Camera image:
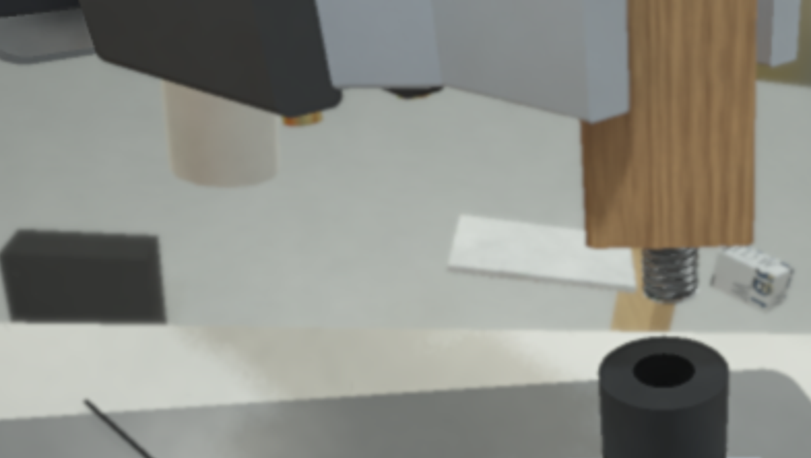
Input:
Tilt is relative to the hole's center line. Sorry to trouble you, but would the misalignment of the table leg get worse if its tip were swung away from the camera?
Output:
No

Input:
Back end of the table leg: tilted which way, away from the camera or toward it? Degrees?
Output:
Away from the camera, 2°

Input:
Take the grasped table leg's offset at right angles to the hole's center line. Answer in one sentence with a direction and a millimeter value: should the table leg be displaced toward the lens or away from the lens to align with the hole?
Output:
It should be displaced 1.2 mm toward the lens.

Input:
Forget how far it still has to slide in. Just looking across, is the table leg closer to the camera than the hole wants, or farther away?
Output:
farther away

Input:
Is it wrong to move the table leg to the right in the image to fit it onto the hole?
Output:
Yes
